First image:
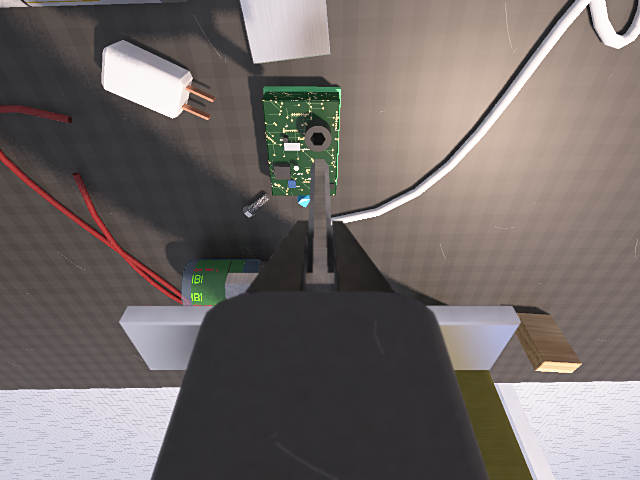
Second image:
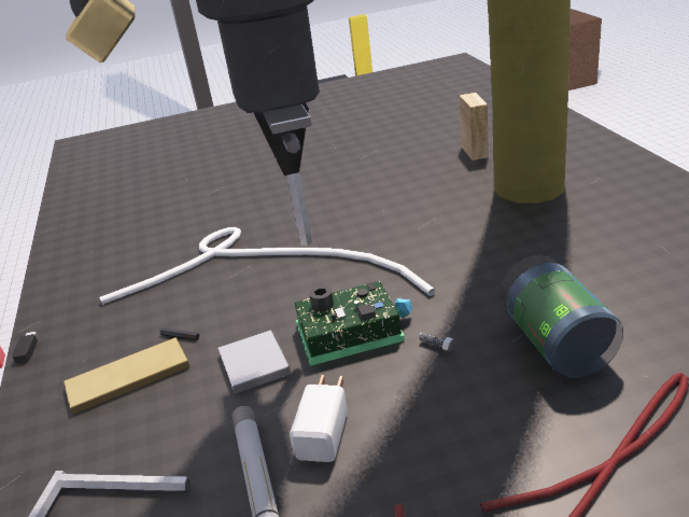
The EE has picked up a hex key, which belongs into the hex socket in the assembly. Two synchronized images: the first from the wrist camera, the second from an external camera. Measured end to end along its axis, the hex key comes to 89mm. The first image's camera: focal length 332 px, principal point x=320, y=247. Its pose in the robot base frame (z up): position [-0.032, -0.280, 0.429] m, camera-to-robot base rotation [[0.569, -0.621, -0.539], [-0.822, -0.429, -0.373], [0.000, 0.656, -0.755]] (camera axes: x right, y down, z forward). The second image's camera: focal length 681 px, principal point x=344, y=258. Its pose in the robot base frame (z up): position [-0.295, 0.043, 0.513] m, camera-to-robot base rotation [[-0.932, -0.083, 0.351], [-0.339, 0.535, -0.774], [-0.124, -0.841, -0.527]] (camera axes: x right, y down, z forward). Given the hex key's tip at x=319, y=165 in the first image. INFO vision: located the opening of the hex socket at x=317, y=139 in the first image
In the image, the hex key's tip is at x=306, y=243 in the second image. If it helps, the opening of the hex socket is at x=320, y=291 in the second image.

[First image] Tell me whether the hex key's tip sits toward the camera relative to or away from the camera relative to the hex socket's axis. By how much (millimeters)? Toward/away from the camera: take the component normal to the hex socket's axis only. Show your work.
The first image: tip at x=319, y=165, hex socket at x=317, y=139
The second image: tip at x=306, y=243, hex socket at x=320, y=291
Let g be the gap along the axis, d the offset away from the first image's camera, and s the offset to the right in the first image
s ≈ 1.1 mm
In the first image it looks 13.2 mm out along the axis: 0.39 g + 0.92 d - 0.01 s = 13.2
In the second image it looks 35.7 mm out along the axis: 0.83 g + 0.07 d + 0.56 s = 35.7
Solving: g = 42.6 mm, d = -3.7 mm
Answer: Toward, 3.7 mm
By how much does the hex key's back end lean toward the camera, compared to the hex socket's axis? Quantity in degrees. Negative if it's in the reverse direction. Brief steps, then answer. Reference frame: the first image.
If it were straight, the hex key would be seen about 27° from end-on
It's seen about 27° from end-on
Its back end leans 27 - 27 = 0°
Answer: 0
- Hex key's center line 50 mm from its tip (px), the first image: x=320, y=223
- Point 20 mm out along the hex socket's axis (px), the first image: x=317, y=153
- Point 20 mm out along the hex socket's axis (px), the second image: x=316, y=269
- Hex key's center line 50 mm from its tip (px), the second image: x=294, y=179
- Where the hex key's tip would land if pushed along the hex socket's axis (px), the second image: x=315, y=292
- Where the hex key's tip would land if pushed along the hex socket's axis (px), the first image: x=319, y=133
